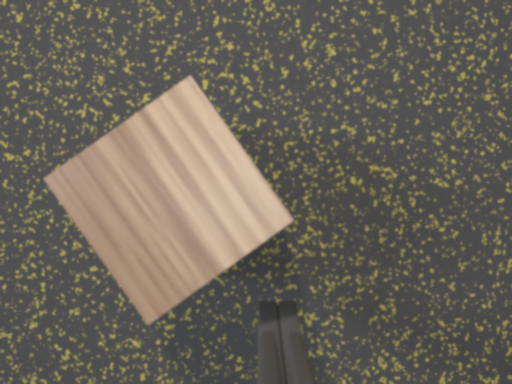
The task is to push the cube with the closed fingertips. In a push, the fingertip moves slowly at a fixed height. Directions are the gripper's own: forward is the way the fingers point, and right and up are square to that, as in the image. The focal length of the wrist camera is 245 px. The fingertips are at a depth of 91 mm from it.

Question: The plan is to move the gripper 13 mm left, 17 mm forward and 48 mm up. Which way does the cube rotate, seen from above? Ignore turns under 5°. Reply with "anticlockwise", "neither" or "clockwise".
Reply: anticlockwise
